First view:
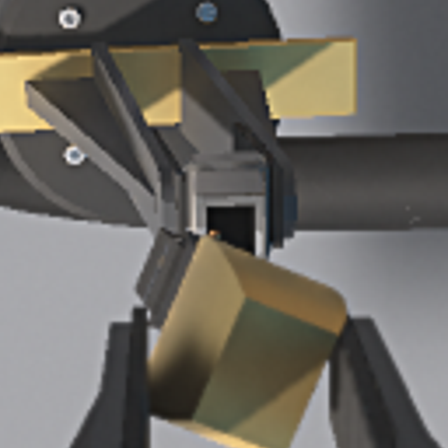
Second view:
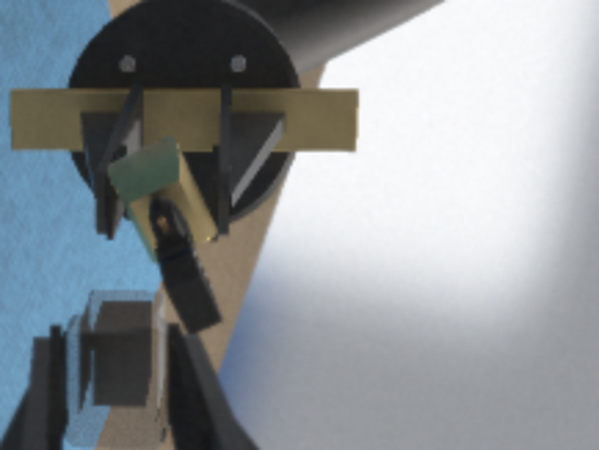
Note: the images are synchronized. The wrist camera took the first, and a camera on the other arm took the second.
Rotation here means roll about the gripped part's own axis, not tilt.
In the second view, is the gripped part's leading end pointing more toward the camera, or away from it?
Toward
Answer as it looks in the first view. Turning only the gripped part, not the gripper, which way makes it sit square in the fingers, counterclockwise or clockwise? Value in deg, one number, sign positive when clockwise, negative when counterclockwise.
-25
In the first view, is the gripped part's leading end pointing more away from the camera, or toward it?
Away
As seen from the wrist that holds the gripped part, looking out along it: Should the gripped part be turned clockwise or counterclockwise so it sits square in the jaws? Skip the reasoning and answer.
Counterclockwise
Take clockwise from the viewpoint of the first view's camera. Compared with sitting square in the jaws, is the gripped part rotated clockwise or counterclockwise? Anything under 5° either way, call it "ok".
Clockwise
